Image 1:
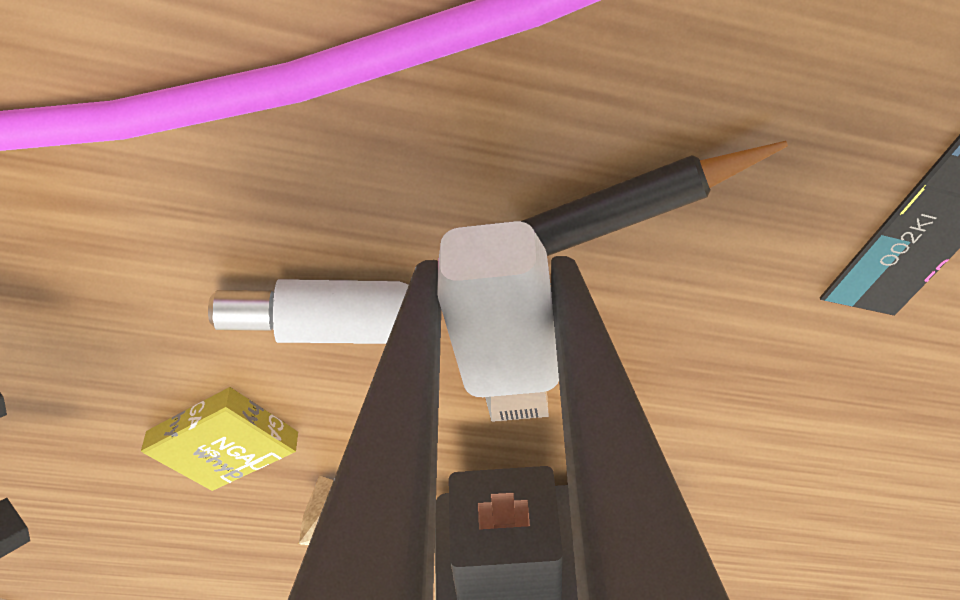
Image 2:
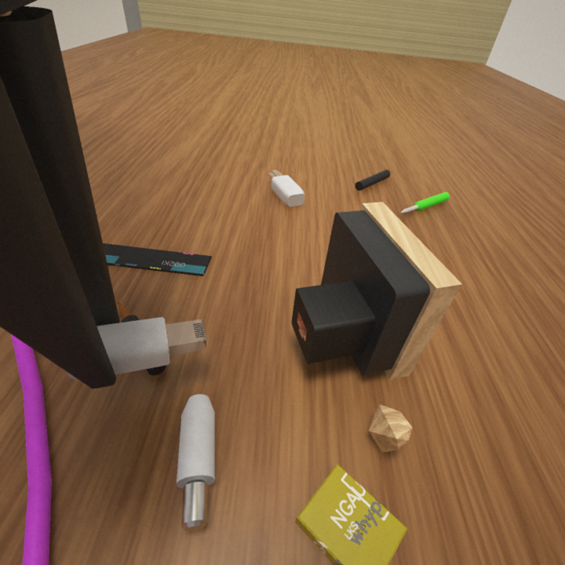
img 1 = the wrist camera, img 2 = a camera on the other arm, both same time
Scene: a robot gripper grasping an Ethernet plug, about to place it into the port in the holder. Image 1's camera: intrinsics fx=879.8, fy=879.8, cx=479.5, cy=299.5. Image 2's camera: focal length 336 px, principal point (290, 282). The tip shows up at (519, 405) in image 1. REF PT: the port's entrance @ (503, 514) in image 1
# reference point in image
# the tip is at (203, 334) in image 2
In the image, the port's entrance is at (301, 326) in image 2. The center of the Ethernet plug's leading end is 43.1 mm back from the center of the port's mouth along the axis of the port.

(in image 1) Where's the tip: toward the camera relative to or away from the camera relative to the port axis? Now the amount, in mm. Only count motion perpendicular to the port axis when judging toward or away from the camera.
0.2 mm away
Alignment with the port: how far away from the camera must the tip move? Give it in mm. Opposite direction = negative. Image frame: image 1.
-0.2
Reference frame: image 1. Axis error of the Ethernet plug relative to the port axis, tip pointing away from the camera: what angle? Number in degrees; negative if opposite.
6
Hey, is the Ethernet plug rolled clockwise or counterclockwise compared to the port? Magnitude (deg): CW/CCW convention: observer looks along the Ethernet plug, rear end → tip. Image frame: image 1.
2° clockwise
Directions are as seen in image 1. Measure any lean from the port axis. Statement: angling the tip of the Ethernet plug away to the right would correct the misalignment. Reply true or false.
false
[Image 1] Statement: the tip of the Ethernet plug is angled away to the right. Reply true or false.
true
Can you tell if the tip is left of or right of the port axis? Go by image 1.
right
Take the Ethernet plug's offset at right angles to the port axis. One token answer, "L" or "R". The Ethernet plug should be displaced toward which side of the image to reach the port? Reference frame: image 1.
L
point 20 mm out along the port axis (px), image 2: (258, 333)
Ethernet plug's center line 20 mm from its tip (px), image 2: (154, 342)
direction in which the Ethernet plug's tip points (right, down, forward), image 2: [0.91, -0.11, 0.39]
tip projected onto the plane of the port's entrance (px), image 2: (298, 318)
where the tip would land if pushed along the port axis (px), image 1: (523, 512)
